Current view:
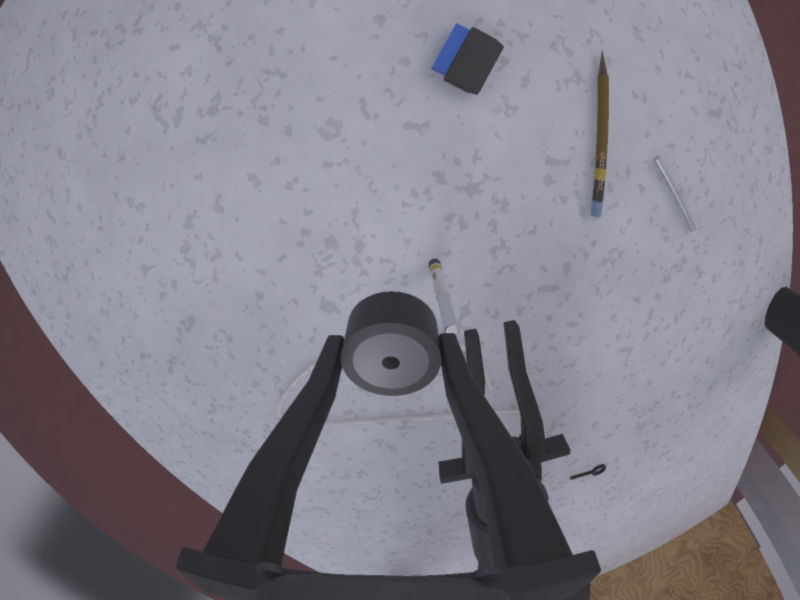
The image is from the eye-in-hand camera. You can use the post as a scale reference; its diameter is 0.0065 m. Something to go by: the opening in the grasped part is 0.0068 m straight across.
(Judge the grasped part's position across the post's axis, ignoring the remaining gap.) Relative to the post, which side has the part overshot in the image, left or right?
Left

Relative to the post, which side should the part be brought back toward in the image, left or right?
Right

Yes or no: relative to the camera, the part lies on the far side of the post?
No

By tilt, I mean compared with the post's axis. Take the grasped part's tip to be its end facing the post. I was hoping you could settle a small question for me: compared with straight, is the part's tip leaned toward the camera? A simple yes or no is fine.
Yes

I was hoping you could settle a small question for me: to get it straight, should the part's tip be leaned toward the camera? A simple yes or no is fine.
No

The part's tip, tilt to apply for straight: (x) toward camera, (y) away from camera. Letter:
y
